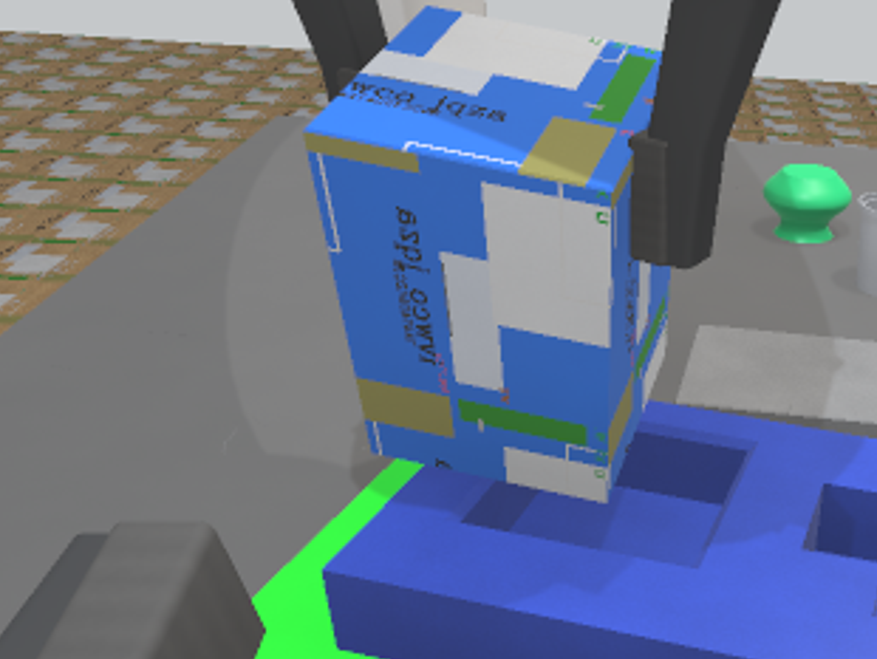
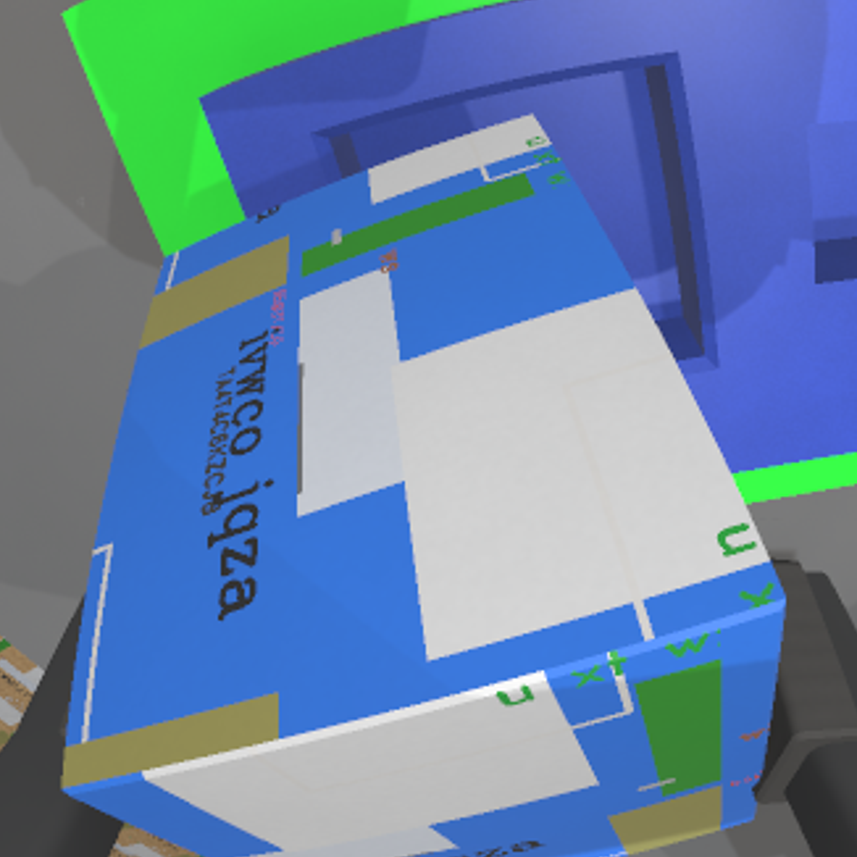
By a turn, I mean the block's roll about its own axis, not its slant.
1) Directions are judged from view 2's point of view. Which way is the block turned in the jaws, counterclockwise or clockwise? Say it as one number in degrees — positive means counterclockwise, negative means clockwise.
+18
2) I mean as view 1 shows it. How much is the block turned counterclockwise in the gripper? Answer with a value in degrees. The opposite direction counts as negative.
+18
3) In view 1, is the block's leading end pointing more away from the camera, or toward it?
Away
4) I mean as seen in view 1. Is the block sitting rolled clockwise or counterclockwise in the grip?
Counterclockwise
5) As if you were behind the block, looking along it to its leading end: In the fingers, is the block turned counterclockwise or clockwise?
Counterclockwise
